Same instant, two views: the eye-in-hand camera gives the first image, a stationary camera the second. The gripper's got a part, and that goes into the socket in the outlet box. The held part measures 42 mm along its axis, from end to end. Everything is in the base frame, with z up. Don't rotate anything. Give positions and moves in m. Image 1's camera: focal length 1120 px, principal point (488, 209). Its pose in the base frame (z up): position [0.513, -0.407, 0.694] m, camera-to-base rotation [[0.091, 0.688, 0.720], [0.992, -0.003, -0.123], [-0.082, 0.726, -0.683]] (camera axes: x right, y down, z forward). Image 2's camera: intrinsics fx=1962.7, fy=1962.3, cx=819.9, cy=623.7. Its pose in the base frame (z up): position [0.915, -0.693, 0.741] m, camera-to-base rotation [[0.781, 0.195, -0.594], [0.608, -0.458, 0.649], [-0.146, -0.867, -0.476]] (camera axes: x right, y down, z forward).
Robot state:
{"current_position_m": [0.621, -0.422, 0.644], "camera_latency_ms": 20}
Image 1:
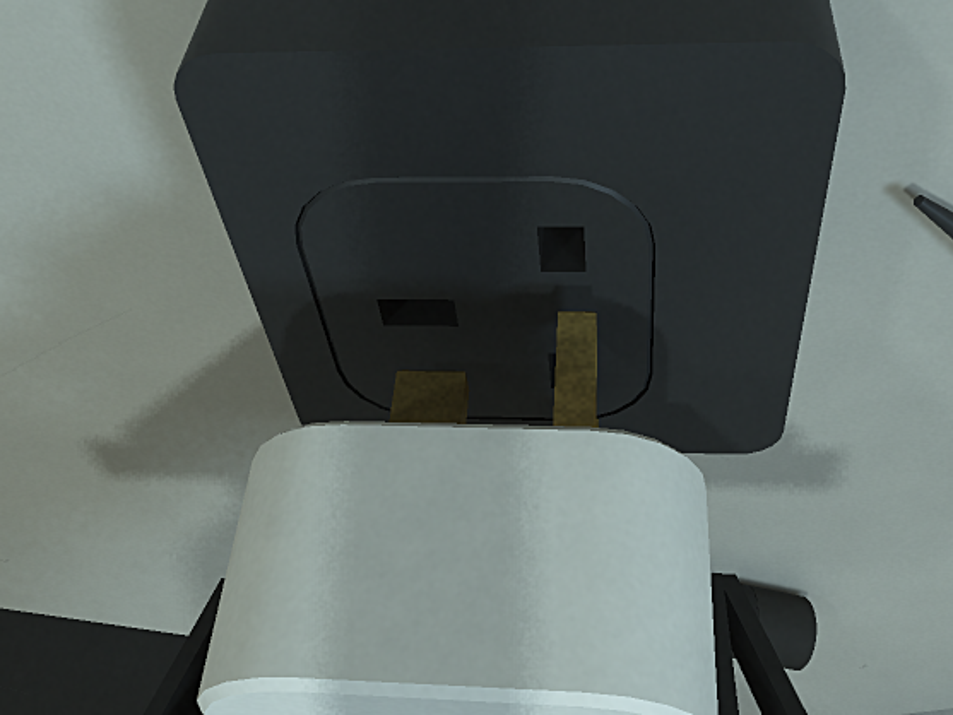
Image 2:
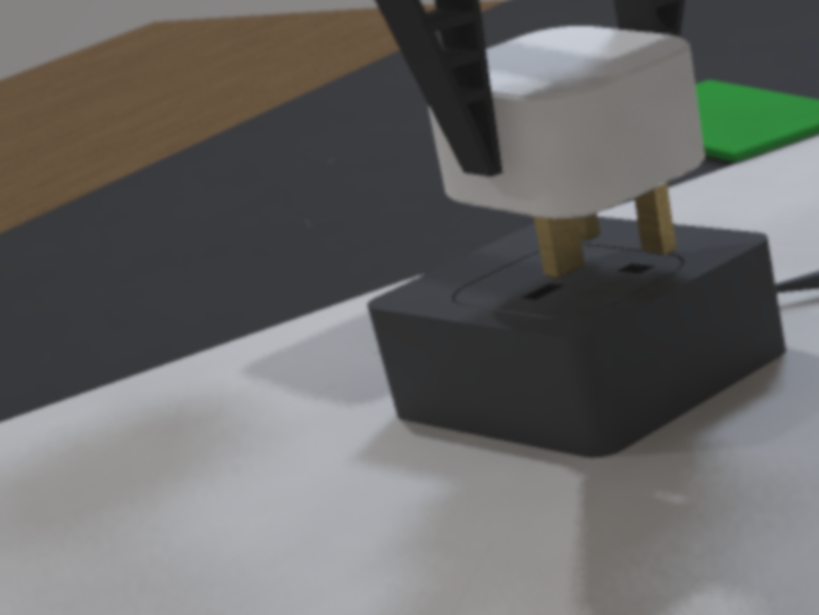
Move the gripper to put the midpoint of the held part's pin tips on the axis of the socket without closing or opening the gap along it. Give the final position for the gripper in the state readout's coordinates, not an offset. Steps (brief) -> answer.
Now at [0.621, -0.422, 0.644]
Move by [-0.006, -0.002, 0.000]
x: 0.621 - 0.006 = 0.615
y: -0.422 - 0.002 = -0.424
z: 0.644 + 0.000 = 0.644
Answer: [0.615, -0.424, 0.644]
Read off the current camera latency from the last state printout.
20 ms
